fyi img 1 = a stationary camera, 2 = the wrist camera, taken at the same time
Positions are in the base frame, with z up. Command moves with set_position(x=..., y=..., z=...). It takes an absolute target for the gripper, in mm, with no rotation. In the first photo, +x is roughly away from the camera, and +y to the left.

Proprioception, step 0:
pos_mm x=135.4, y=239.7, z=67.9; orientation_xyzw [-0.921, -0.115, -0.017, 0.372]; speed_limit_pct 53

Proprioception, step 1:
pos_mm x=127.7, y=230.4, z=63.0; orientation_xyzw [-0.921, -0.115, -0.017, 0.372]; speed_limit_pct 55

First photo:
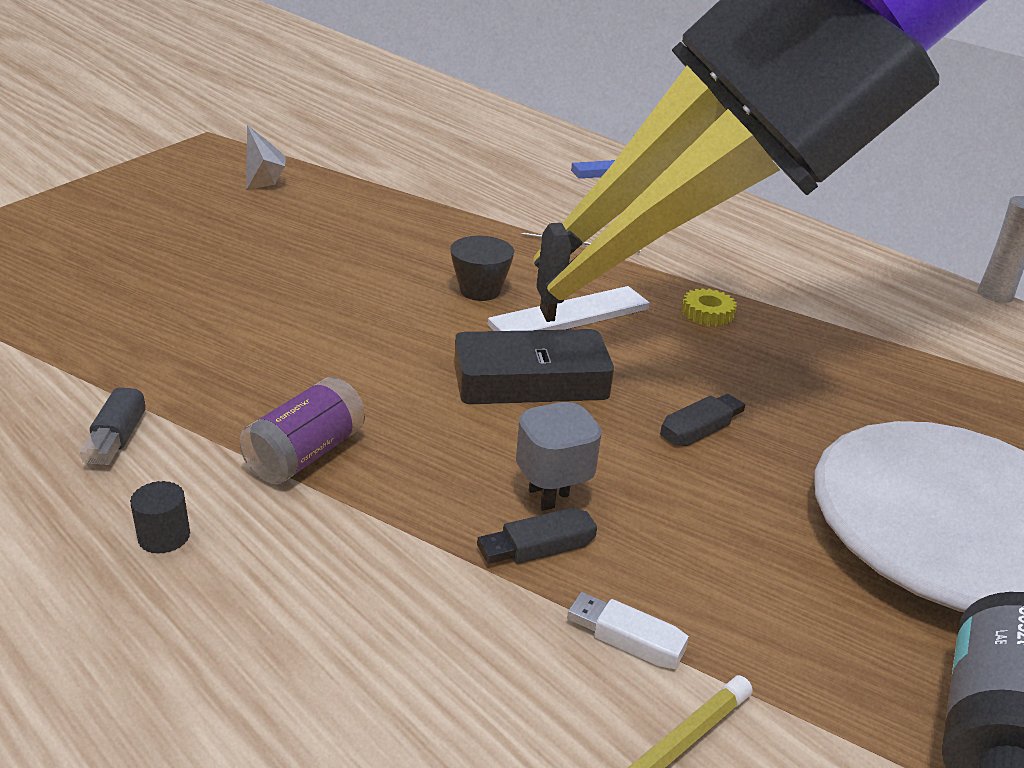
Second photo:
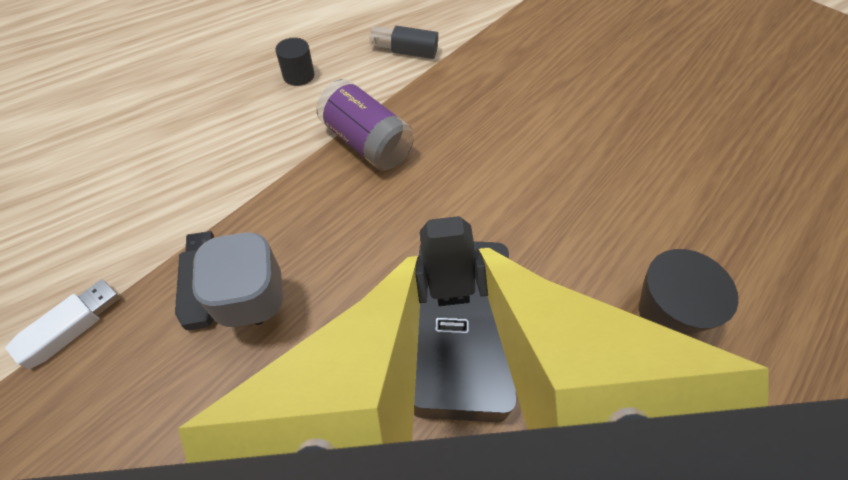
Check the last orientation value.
[-0.921, -0.115, -0.017, 0.372]

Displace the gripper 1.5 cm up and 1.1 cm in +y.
set_position(x=127.7, y=241.4, z=78.0)

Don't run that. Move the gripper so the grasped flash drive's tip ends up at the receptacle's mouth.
set_position(x=128.7, y=230.4, z=38.3)
